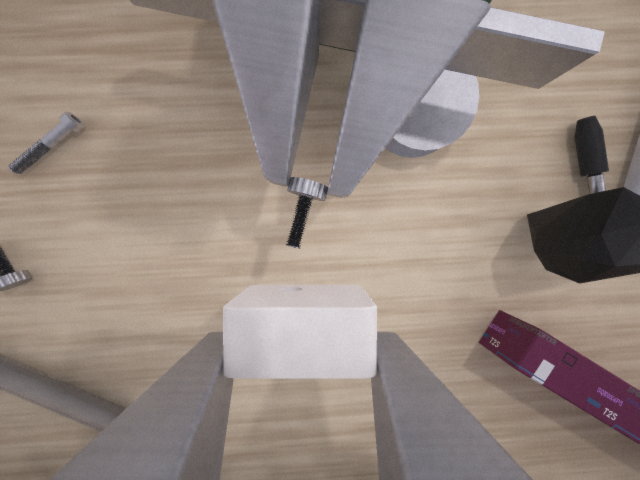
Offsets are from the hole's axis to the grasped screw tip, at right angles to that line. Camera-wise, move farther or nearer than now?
Nearer
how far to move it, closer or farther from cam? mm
closer, 3.3 mm
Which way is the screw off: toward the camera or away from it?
Away from the camera, 3.3 mm.
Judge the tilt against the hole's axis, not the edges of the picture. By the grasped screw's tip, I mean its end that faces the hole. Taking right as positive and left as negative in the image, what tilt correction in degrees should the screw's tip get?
15°
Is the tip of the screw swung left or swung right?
It's swung left.
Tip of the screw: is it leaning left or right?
Left.
